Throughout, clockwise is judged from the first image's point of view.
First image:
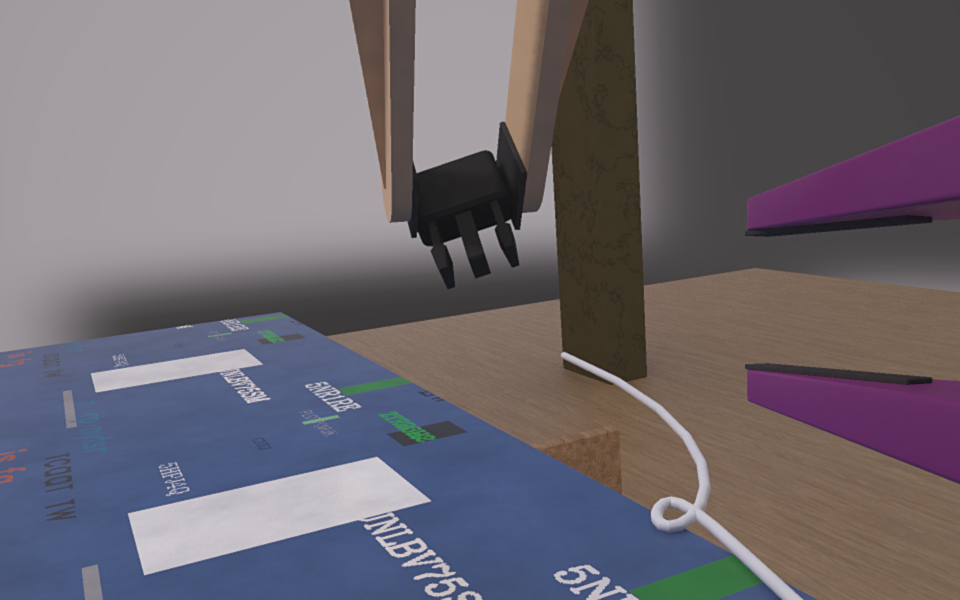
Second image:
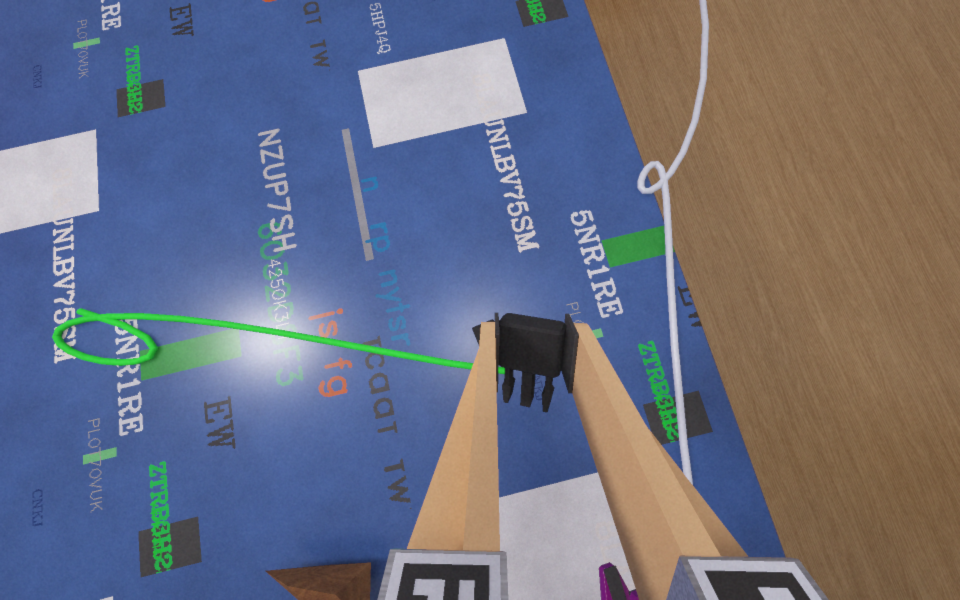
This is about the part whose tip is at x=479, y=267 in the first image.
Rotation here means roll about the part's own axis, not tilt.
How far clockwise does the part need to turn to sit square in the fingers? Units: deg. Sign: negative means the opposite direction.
19
